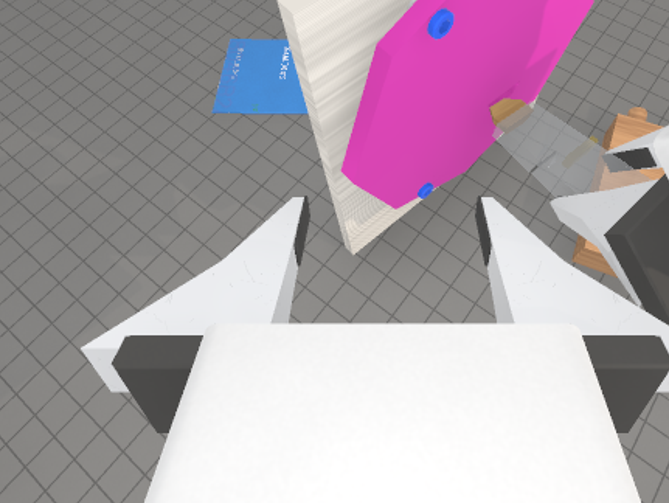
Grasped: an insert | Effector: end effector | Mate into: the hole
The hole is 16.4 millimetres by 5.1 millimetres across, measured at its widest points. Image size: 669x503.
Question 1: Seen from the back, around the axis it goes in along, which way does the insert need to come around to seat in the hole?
Counterclockwise

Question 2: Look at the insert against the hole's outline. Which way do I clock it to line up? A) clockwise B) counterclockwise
B

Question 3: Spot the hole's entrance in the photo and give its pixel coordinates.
(502, 97)

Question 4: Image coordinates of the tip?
(495, 105)

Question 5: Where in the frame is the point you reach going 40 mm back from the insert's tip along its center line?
(586, 177)

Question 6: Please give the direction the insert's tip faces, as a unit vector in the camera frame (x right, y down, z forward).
[-0.66, -0.66, 0.36]

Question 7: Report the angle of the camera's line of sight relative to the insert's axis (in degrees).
71°

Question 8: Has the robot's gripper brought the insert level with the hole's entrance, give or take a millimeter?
yes

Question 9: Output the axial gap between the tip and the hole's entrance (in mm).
0 mm

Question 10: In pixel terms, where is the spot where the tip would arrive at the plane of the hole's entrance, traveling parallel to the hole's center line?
(495, 105)
